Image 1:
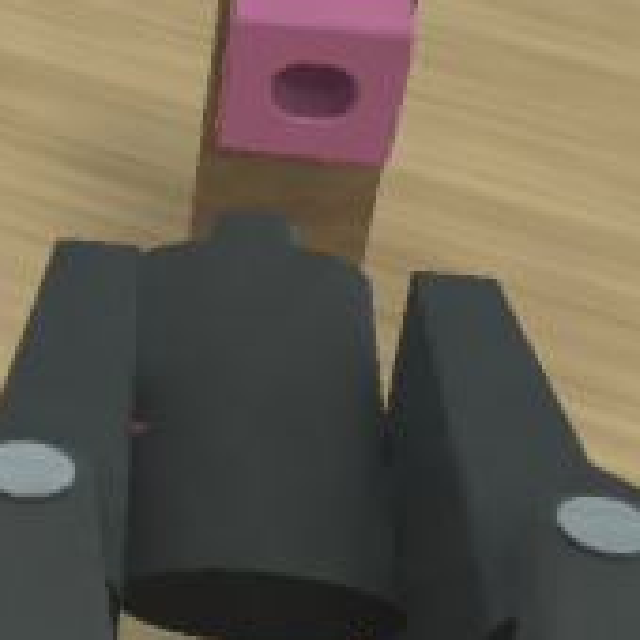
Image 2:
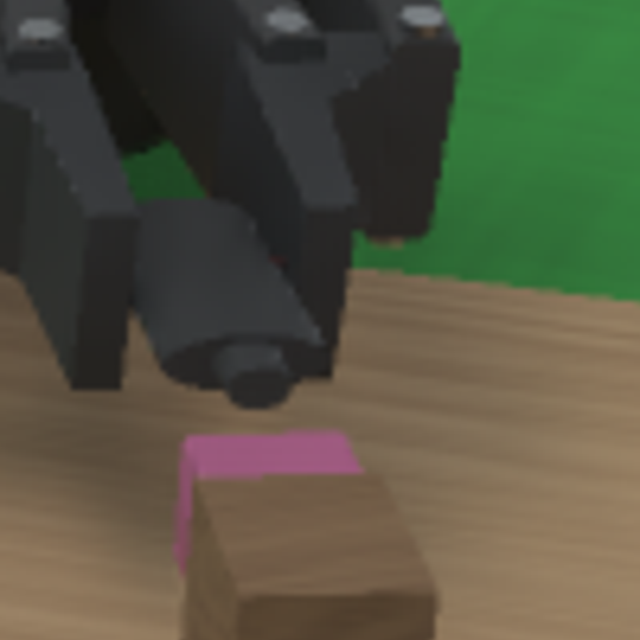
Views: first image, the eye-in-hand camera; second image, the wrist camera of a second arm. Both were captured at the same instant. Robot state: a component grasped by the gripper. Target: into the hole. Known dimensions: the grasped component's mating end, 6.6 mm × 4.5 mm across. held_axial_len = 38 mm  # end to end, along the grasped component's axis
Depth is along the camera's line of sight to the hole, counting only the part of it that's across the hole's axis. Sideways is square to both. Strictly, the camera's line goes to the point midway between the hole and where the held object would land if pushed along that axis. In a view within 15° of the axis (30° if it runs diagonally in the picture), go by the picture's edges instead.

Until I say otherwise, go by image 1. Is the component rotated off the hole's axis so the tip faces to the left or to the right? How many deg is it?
Left, 2°
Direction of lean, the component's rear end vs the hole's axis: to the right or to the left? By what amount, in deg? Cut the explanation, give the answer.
Right, 2°
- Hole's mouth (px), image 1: [312, 94]
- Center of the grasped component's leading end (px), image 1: [251, 233]
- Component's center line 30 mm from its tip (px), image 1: [256, 511]
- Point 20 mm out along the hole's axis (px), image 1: [313, 231]
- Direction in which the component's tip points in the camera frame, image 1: [0.09, -0.63, 0.77]
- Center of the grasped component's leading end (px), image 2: [260, 389]
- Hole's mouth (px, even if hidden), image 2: [258, 494]
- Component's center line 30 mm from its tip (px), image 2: [190, 256]
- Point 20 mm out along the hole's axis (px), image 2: [215, 390]
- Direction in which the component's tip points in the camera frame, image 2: [0.08, 0.45, -0.89]
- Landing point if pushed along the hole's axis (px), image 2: [307, 495]
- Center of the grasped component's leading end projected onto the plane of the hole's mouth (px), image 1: [257, 91]
